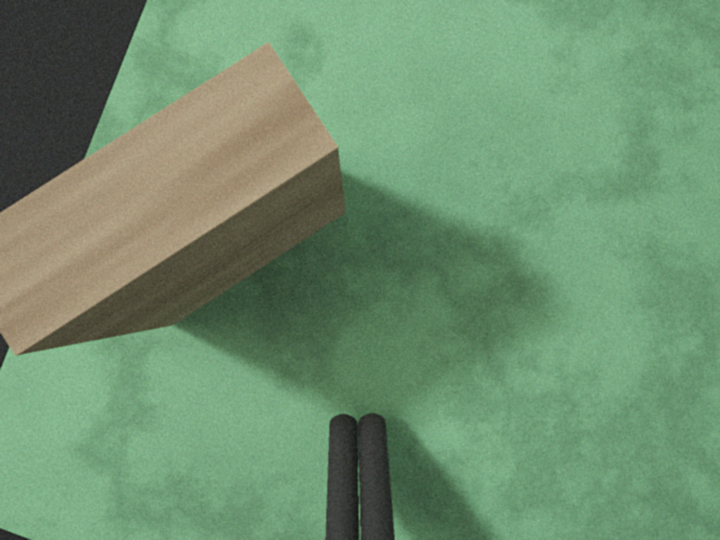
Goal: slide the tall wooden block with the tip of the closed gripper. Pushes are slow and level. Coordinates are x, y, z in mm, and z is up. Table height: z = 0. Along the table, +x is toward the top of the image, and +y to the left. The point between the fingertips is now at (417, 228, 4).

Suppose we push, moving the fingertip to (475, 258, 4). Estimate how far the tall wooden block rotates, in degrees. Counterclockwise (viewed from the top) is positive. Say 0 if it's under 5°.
25
